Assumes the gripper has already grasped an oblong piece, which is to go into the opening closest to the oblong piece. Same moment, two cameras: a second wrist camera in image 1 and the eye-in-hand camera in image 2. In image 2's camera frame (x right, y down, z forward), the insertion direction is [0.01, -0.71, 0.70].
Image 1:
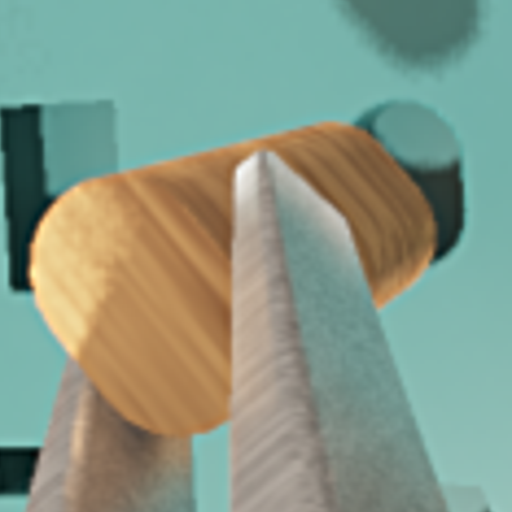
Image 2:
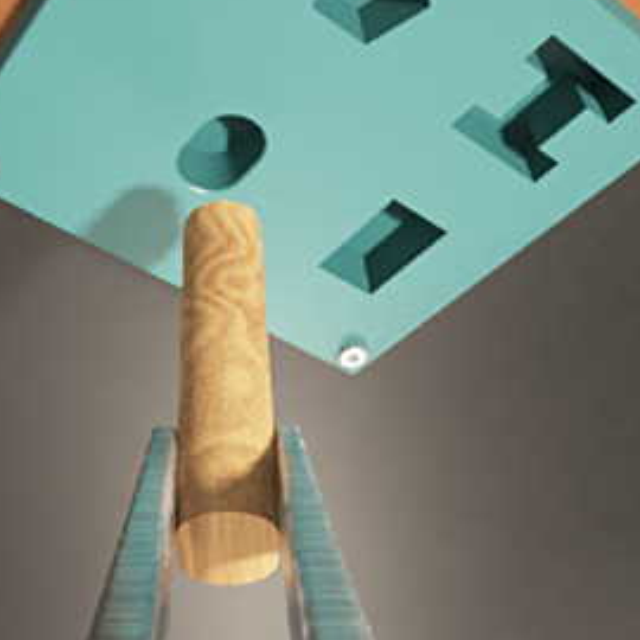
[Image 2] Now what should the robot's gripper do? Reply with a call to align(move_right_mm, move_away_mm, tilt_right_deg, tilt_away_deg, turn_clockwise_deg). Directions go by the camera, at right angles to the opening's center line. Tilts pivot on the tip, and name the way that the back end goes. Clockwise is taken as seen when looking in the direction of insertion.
align(0.0, 0.0, 0, 0, 37)
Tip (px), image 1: [350, 209]
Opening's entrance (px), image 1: [402, 185]
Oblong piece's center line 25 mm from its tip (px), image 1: [269, 247]
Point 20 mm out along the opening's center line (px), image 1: [354, 207]
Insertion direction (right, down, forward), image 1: [0.35, 0.03, 0.94]
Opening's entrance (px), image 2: [220, 155]
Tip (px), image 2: [222, 242]
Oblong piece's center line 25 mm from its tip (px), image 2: [224, 372]
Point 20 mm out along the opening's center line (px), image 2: [222, 236]
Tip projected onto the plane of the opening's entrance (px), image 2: [220, 155]
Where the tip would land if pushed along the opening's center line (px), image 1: [402, 185]
